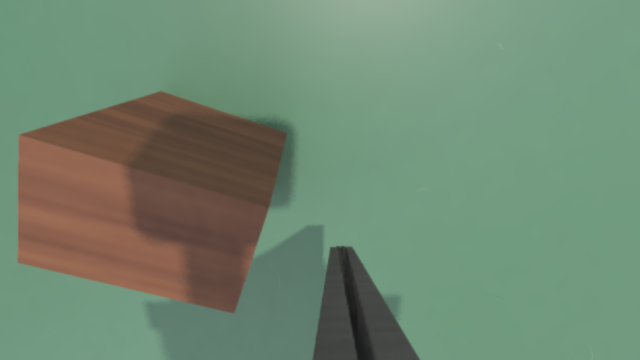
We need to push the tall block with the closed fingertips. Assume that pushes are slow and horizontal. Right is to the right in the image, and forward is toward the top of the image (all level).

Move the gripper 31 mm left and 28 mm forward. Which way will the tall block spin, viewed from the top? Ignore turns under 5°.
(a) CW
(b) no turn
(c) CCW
c

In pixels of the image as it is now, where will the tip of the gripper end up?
(242, 189)
